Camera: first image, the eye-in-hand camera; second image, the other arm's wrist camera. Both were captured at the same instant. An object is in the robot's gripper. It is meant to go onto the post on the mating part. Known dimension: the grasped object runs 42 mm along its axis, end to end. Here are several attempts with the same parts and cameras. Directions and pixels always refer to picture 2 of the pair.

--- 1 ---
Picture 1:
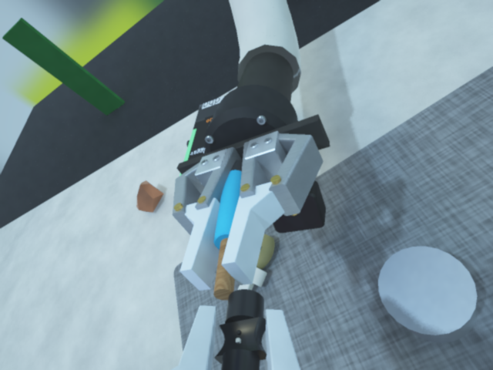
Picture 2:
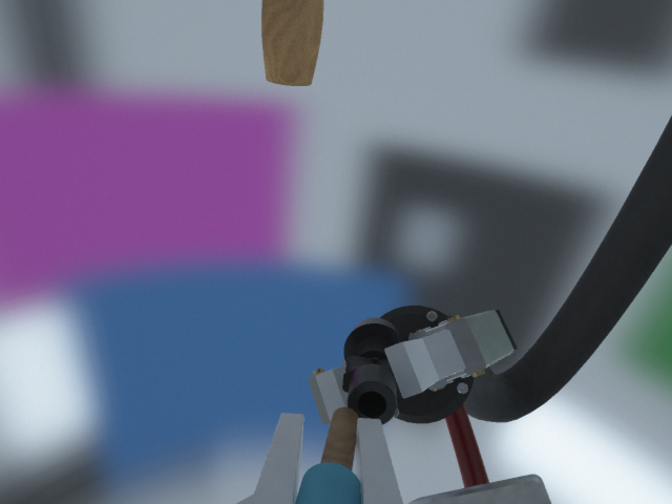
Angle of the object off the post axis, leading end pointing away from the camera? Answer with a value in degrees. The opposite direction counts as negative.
-1
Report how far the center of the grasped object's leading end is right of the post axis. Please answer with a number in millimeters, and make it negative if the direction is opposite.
6.6
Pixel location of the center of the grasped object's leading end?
[372, 404]
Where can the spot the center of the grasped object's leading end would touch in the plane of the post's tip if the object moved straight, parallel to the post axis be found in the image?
[371, 405]

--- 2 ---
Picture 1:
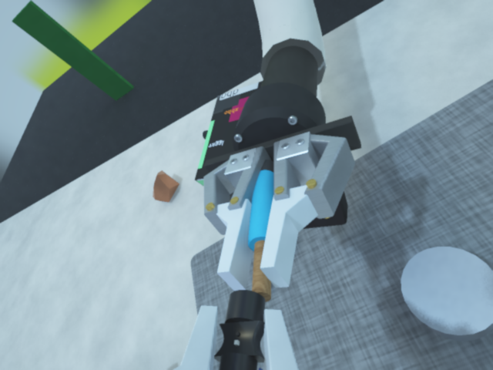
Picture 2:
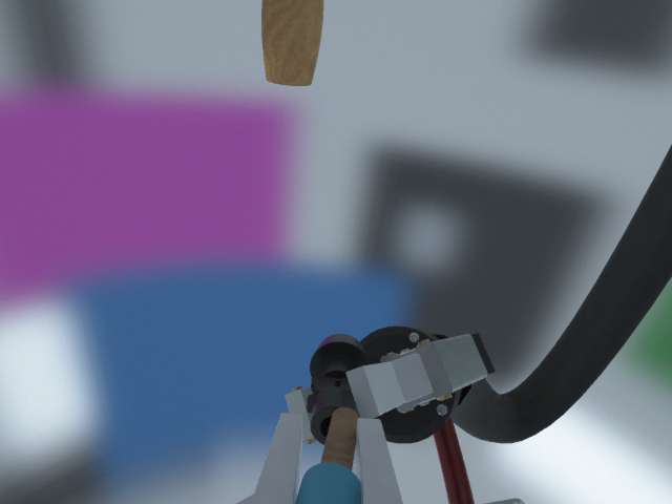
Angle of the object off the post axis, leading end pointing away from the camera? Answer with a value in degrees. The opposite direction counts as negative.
1
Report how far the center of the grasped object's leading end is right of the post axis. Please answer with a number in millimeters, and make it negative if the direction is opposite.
-2.7
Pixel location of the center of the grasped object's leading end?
[333, 428]
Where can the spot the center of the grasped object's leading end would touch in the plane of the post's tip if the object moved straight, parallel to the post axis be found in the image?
[332, 433]

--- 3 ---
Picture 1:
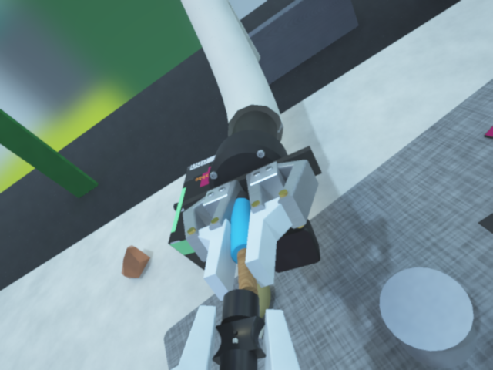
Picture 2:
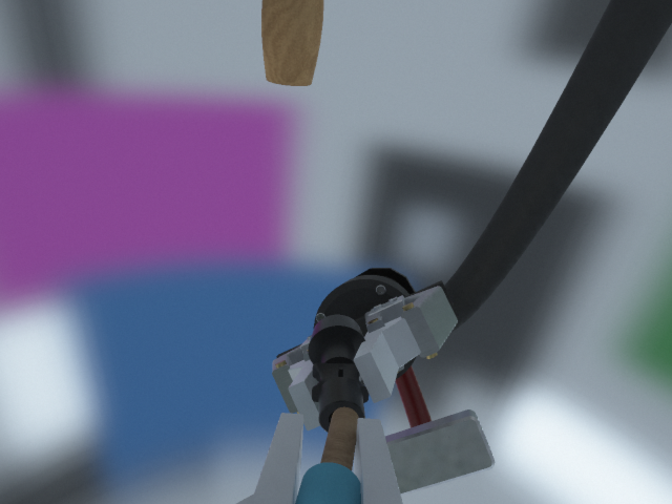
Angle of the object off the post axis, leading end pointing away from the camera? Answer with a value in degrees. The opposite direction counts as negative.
9
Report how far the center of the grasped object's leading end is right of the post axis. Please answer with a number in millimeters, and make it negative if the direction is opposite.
-1.0
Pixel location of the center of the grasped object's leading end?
[342, 419]
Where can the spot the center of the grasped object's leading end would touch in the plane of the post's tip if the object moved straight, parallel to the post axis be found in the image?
[339, 431]

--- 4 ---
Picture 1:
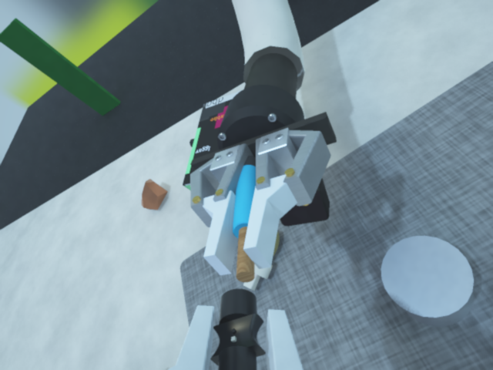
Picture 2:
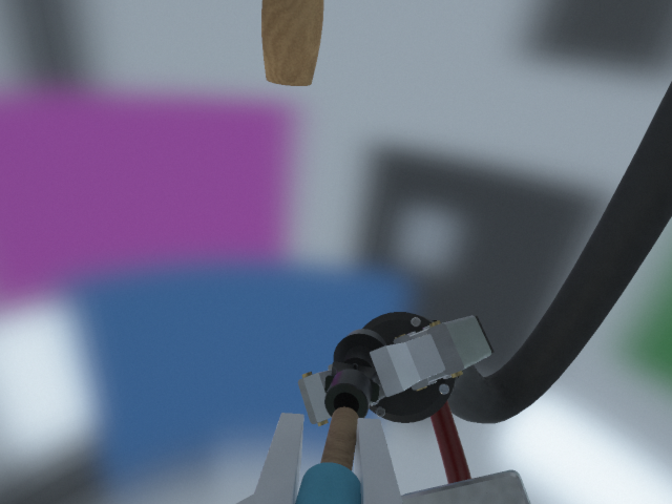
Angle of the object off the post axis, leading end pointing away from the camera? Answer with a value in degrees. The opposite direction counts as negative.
-3
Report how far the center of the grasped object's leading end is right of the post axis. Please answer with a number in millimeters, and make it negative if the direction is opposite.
-0.7
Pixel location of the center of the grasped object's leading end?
[346, 404]
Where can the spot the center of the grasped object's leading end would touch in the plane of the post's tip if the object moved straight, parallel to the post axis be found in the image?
[341, 428]
